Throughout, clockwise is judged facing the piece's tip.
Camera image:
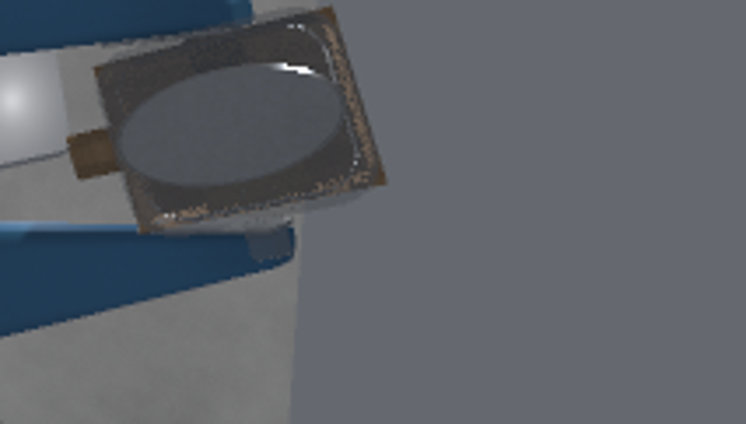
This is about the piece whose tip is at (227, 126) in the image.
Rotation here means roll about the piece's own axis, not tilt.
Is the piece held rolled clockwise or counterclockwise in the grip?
counterclockwise
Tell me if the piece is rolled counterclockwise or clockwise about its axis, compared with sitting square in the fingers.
counterclockwise
